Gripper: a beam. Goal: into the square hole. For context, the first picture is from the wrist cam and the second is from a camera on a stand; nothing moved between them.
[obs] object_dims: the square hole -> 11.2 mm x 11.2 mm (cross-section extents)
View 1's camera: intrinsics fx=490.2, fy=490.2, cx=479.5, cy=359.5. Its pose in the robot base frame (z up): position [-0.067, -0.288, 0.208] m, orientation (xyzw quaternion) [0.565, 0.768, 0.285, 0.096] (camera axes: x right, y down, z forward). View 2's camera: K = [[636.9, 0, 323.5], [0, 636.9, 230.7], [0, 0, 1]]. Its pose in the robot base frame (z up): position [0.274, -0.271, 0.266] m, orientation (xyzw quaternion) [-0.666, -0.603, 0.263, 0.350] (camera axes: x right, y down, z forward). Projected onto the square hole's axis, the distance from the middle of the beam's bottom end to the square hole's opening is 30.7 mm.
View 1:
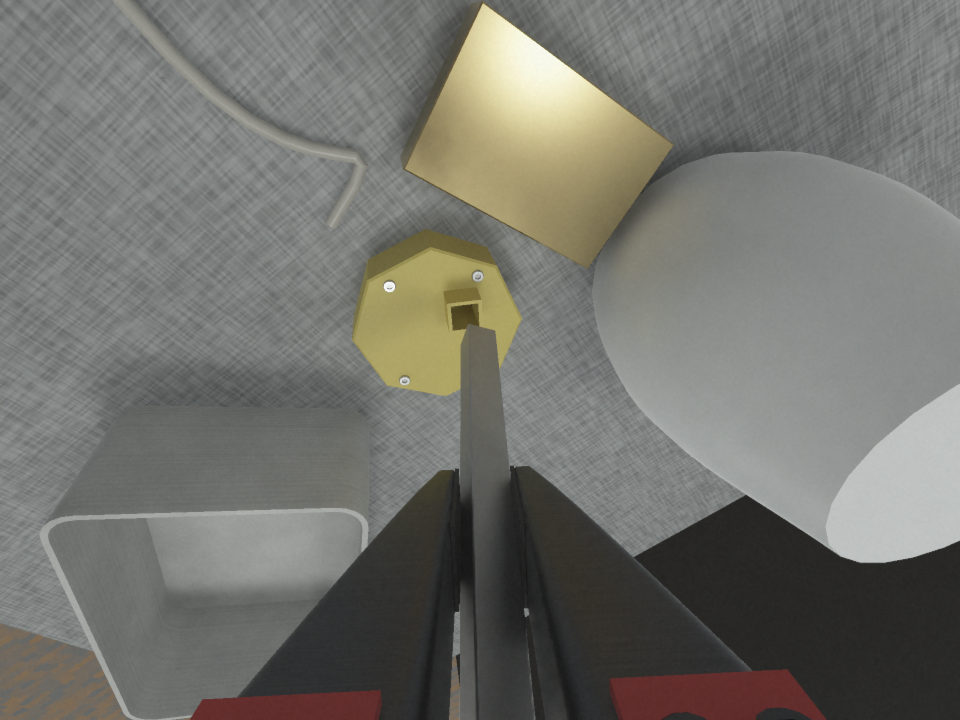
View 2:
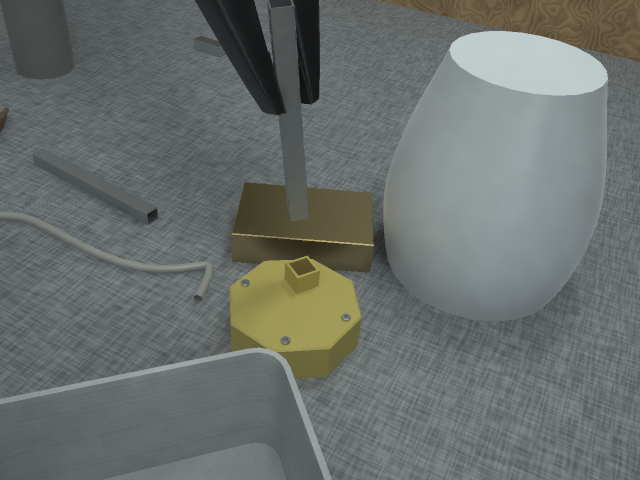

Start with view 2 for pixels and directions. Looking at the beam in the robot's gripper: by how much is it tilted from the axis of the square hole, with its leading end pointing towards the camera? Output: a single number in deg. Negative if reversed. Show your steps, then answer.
Leading end at (298, 213)
50 mm back along its center line: (291, 135)
If it were straight, that would be at (303, 129)
The difference has a component of 5.8 px closer to the camera
At about 1.05 px/mm, that's 5.8 / 1.05 = 5.5 mm
Its rear end leans asin(5.5 / 50) = 6° that way, so its leading end points farther from the camera
=> -6
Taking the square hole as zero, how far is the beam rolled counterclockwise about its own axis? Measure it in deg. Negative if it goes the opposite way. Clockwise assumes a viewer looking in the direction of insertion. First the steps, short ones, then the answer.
Across its leading end, its midline runs from (288, 215) to (307, 212)
Matched to the square hole, that would run from (290, 217) to (306, 210)
So it's rolled about 20° clockwise
=> -20
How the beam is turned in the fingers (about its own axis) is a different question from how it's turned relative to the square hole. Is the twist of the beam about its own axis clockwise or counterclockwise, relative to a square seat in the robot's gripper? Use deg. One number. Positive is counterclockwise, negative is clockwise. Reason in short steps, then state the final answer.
Across its leading end, its midline runs from (288, 215) to (307, 212)
Square in the fingers, that would run from (290, 217) to (306, 210)
So it's rolled about 20° clockwise
=> -20
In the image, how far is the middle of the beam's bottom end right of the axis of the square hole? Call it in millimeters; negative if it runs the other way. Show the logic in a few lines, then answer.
Leading end at (298, 213), square hole at (302, 266)
Gap along the axis ≈ 30.7 mm
Pushed straight in, it lands at (295, 257)
Its miss has a component of 7.4 px left
Scale that way ≈ 1.81 px/mm
Offset = 7.4 / 1.81 = 4.1 mm
=> -4.1
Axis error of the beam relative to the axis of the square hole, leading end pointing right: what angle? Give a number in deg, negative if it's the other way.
6
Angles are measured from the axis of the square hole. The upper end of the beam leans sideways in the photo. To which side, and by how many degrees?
Left, 6°
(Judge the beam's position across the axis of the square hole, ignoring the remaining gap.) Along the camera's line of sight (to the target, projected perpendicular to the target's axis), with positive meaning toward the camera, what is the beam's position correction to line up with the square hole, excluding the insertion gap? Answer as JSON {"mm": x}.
{"mm": 7.0}
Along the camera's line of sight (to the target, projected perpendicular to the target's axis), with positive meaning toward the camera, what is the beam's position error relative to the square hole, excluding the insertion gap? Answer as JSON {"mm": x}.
{"mm": -7.0}
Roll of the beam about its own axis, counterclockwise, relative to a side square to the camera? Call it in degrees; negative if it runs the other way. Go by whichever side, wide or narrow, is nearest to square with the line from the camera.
6
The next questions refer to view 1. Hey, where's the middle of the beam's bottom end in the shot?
(477, 338)
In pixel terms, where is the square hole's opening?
(465, 317)
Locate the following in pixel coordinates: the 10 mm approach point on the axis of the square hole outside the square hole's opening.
(469, 329)
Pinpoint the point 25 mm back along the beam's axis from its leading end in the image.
(480, 384)
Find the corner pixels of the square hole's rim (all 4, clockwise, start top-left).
(450, 306), (478, 303), (479, 327), (452, 330)
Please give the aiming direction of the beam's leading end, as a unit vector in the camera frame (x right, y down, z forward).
[-0.03, -0.59, 0.80]
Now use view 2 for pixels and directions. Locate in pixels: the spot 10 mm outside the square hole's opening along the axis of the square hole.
(303, 252)
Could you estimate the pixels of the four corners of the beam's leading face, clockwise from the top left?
(287, 208), (306, 206), (309, 218), (290, 221)
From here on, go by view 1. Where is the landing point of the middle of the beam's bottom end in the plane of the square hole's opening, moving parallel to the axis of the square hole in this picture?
(464, 299)
